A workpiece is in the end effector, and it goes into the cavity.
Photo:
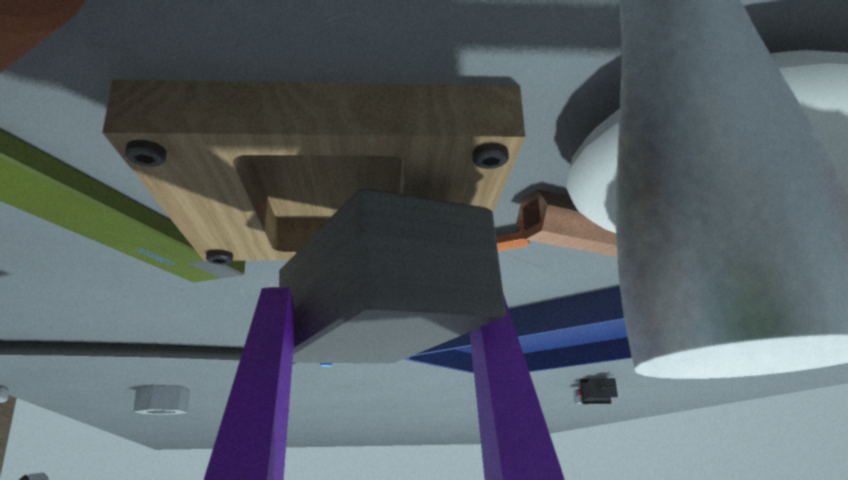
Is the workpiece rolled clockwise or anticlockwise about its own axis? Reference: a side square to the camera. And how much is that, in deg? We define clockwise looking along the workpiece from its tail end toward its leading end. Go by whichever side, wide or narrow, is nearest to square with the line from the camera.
Clockwise, 26°

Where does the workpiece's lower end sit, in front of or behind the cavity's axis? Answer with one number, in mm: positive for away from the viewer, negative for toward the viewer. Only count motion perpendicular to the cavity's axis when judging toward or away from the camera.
-1

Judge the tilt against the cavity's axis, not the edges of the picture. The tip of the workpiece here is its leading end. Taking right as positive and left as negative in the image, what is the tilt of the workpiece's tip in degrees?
-3°

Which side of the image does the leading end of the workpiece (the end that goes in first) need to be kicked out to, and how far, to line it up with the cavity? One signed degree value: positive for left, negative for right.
-3°

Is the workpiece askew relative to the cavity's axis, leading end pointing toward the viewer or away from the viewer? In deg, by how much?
0°

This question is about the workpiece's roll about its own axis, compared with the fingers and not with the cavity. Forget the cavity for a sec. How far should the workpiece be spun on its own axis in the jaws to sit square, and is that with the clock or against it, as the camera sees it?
25 degrees against the clock

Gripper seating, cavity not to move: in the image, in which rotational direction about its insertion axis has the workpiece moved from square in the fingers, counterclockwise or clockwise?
Clockwise

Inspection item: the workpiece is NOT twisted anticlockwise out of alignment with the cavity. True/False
True
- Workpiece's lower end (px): [376, 241]
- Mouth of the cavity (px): [329, 212]
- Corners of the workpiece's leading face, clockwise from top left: [360, 187], [491, 208], [387, 278], [280, 269]
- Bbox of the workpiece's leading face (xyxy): [280, 187, 491, 278]
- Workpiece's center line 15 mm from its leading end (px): [380, 307]
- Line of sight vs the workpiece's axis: 69°
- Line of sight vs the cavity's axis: 66°
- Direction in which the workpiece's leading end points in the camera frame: [-0.08, -0.93, 0.35]
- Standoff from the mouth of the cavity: 8 mm
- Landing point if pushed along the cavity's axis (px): [376, 210]
